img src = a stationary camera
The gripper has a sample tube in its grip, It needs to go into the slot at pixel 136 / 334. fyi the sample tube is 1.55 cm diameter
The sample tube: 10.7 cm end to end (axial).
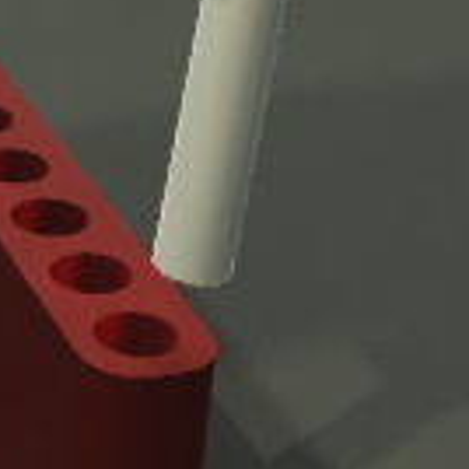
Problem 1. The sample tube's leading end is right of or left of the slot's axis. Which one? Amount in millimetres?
Right, 9 mm
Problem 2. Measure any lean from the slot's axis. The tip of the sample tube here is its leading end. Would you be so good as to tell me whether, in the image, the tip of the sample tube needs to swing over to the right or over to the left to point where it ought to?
It needs to swing 5° over to the right.
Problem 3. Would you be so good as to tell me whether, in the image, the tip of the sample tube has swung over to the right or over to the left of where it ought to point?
It has swung 5° over to the left.
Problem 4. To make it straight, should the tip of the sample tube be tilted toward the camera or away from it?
The tip should be tilted 5° away from the camera.
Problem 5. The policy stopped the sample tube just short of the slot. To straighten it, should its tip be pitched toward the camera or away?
Its tip should be pitched away from the camera.
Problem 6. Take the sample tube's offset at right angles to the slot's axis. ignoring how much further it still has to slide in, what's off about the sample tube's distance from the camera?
it's too far
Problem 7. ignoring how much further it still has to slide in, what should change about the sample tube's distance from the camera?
make it closer
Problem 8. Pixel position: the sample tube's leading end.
(191, 271)
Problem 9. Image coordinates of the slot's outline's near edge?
(133, 357)
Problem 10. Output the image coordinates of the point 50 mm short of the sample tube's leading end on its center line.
(239, 26)
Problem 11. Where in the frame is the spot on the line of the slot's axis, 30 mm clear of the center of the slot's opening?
(150, 192)
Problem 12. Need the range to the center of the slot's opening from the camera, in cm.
47.9 cm
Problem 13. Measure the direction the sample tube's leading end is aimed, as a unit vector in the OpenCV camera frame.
[-0.17, 0.96, 0.21]
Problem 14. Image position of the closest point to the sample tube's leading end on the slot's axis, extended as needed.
(141, 278)
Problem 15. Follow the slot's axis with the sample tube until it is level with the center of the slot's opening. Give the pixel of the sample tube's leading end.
(185, 327)
